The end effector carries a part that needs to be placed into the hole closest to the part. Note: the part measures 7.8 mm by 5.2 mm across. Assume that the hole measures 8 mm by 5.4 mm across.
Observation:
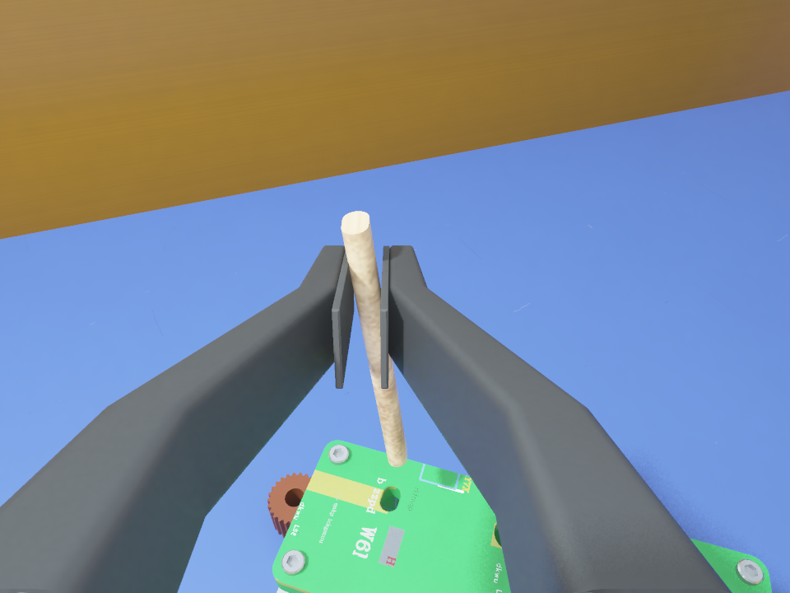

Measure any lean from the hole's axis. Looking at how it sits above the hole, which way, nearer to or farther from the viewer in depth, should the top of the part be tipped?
Toward the viewer

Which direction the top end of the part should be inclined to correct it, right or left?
It should be inclined to the right.

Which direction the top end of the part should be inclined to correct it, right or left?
It should be inclined to the right.

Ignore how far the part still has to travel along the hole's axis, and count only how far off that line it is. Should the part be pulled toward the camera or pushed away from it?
pushed

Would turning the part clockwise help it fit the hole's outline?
Yes.

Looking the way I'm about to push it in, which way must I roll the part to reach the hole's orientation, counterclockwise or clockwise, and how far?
Clockwise, 17.2°.

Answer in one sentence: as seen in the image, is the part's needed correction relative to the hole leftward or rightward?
Its needed correction is leftward.

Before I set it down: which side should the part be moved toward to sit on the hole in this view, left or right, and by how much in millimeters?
Left, 1.9 millimeters

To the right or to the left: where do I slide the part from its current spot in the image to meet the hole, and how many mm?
To the left, 1.9 mm
